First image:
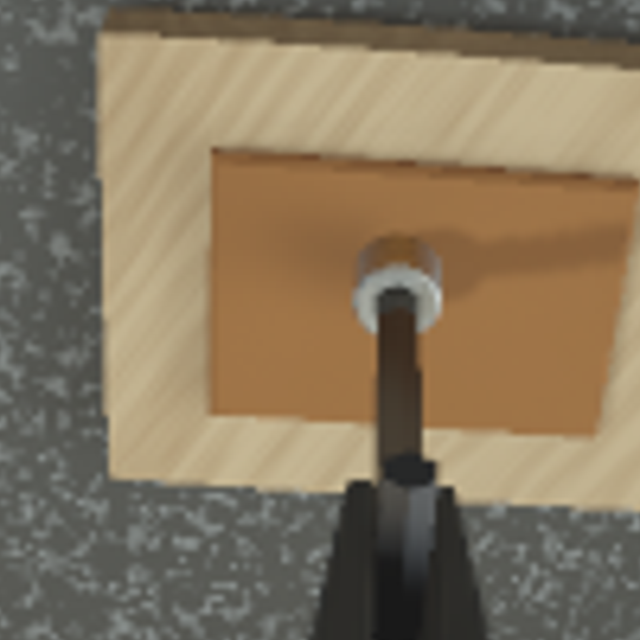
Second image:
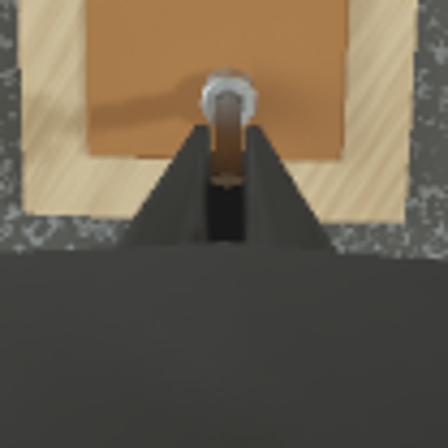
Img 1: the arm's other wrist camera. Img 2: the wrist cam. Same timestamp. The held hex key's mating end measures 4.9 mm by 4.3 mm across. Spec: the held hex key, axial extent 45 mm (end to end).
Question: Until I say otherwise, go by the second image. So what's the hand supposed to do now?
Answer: It's lined up and straight, so push it straight in.
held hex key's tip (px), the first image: [398, 324]
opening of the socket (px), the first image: [397, 305]
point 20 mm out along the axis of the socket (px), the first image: [396, 420]
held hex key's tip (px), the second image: [227, 109]
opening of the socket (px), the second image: [228, 103]
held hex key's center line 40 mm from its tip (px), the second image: [226, 191]
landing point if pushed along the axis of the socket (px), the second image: [227, 104]
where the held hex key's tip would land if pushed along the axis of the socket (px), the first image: [398, 305]
